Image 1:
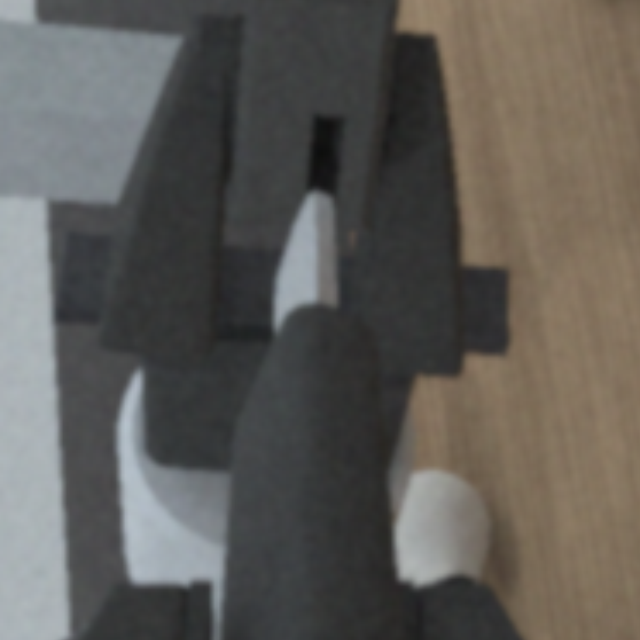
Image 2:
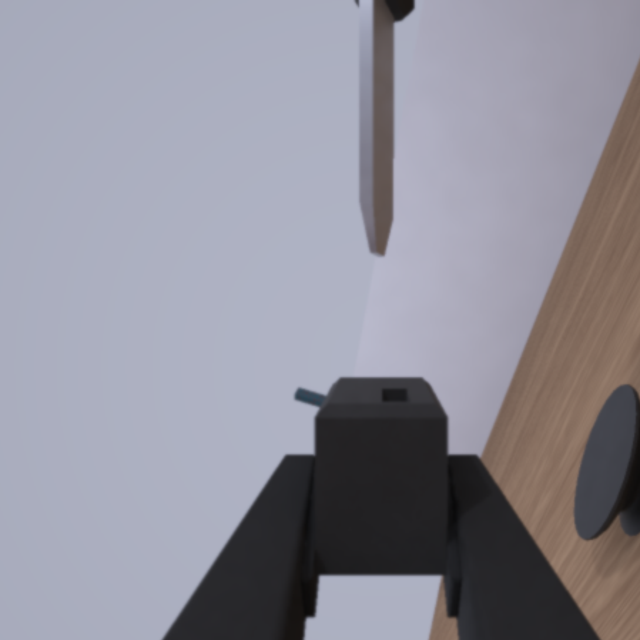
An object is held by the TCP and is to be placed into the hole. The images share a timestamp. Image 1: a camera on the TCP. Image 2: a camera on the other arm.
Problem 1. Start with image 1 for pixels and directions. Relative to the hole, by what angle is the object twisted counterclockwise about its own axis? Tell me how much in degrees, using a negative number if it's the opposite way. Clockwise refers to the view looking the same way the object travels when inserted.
-17
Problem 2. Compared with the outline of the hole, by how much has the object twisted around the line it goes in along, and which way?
Clockwise, 17°.
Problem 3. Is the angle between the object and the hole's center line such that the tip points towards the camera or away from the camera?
Away
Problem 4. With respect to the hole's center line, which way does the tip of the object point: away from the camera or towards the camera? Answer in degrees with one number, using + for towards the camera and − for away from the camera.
-5
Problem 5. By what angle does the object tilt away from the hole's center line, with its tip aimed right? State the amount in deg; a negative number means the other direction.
0
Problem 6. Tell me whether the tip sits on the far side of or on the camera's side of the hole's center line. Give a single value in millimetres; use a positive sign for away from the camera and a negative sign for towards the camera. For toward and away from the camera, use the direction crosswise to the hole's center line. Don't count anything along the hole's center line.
-5
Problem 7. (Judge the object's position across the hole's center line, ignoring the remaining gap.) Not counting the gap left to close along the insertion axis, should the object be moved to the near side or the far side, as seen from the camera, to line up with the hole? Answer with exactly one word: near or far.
far
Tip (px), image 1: (304, 215)
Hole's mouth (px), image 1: (324, 164)
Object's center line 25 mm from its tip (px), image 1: (304, 297)
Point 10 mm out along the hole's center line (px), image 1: (324, 195)
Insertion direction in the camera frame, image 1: [0.00, -0.55, 0.84]
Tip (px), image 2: (377, 254)
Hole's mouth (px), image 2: (395, 394)
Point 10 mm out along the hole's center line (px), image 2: (395, 338)
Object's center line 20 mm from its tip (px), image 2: (377, 144)
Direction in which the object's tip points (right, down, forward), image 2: [0.00, 1.00, 0.02]
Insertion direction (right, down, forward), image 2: [0.00, 0.99, 0.11]
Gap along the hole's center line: 25 mm
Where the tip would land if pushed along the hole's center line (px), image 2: (377, 391)
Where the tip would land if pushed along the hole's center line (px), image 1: (305, 135)
